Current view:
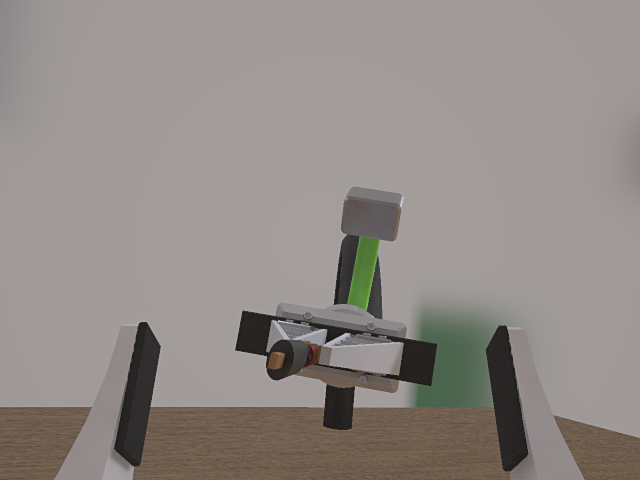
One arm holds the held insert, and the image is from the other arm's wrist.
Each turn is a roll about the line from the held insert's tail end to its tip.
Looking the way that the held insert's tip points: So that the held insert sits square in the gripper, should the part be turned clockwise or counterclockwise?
clockwise
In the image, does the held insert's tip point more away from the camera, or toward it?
toward
